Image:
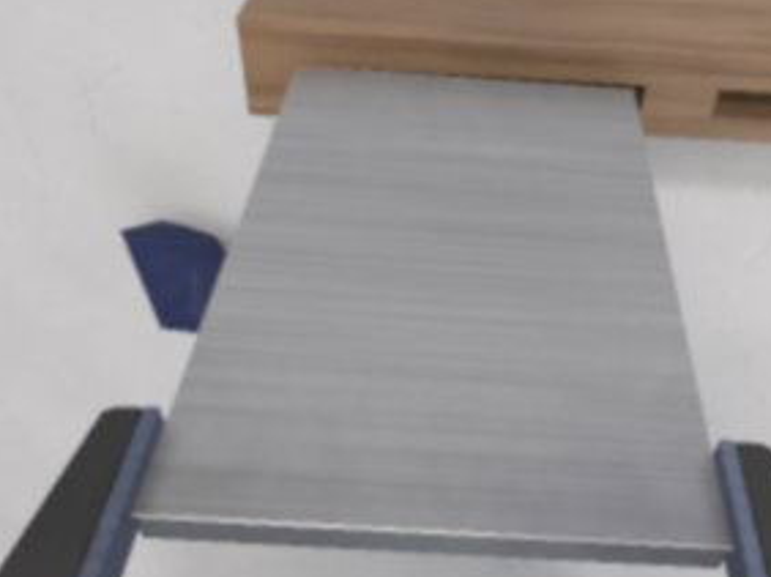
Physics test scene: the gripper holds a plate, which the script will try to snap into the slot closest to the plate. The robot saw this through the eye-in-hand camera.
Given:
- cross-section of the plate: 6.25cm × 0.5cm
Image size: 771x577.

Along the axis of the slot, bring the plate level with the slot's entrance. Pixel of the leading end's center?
(465, 77)
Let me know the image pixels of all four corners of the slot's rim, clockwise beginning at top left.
(315, 66), (647, 85), (641, 113), (318, 95)
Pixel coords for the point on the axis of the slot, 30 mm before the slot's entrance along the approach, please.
(482, 177)
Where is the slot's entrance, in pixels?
(481, 90)
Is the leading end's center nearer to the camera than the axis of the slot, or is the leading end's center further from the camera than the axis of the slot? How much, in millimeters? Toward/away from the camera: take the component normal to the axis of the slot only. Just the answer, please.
nearer, 2.7 mm
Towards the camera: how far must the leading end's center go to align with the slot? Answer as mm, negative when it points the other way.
-2.7
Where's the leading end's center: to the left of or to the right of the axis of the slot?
left
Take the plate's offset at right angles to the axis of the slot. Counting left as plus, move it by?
-3.2 mm
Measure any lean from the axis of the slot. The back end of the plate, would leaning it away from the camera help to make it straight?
No
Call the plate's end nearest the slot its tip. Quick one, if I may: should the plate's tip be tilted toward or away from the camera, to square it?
Away
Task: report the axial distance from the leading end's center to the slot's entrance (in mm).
4.4 mm
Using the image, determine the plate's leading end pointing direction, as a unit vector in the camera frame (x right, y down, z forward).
[0.02, -0.68, 0.73]
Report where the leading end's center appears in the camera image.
(465, 88)
